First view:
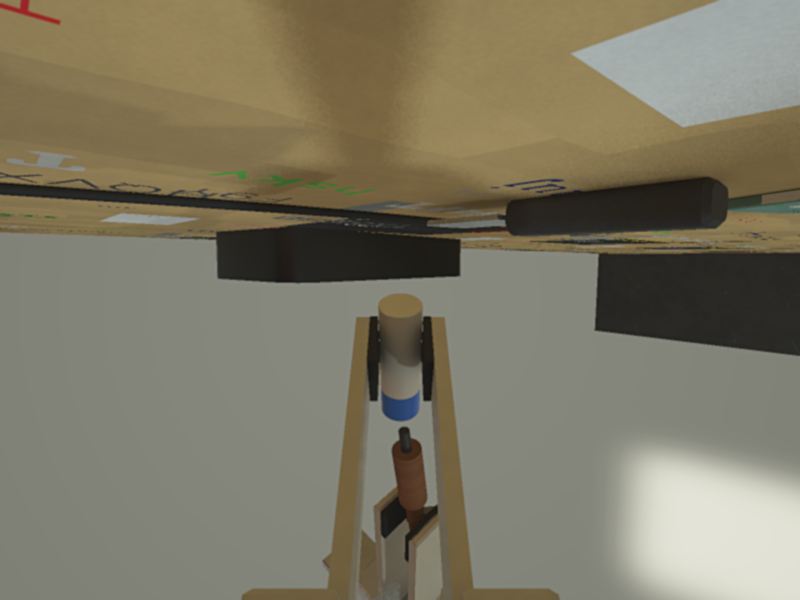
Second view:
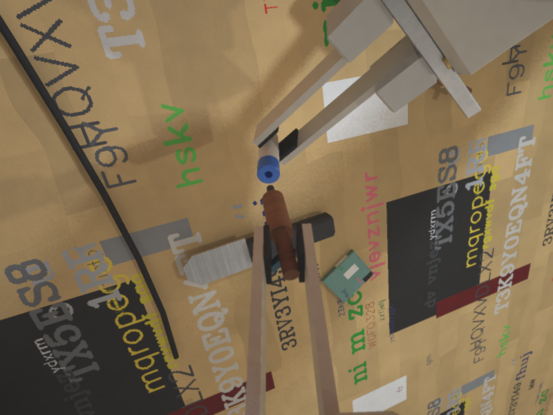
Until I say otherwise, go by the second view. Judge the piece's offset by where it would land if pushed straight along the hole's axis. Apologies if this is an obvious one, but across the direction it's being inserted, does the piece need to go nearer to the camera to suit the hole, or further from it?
nearer
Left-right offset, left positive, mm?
-0.8 mm
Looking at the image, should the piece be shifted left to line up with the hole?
Yes
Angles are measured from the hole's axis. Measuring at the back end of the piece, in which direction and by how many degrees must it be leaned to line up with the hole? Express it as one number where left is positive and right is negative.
+8°
